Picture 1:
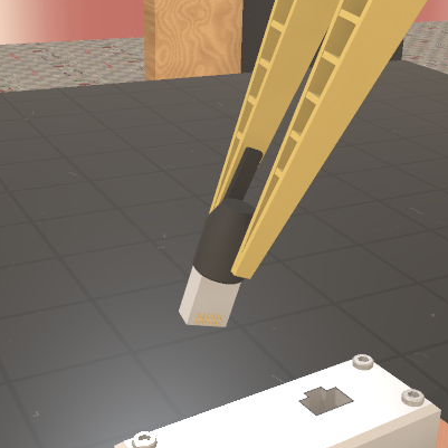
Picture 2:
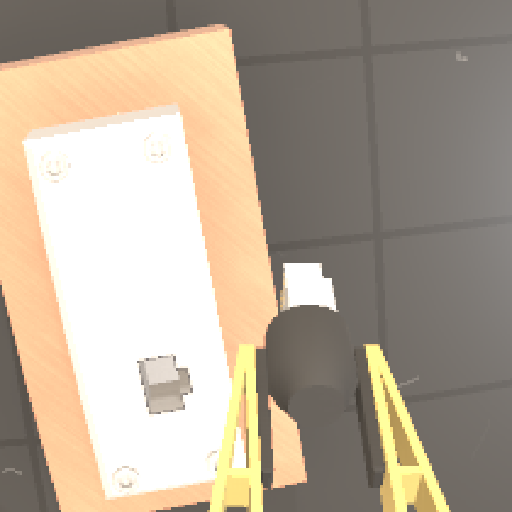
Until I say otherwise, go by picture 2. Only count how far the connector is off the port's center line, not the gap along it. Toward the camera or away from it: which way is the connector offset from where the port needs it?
Toward
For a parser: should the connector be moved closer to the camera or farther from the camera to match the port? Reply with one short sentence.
It should be moved farther from the camera.
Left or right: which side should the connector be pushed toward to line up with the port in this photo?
left
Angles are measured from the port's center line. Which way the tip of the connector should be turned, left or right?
It should be turned to the left.
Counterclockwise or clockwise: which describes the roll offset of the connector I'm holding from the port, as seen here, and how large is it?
Clockwise, 10.6°.
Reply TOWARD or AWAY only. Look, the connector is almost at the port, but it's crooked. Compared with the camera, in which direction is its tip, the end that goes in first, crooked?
TOWARD
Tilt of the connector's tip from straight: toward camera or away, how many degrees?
Toward, 13.5°
